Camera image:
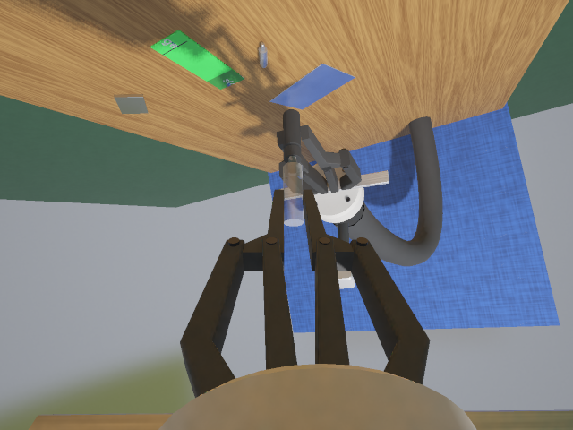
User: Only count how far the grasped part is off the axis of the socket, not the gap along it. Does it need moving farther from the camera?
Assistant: Yes.
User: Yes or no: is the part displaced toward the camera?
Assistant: Yes
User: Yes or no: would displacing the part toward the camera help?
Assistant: No
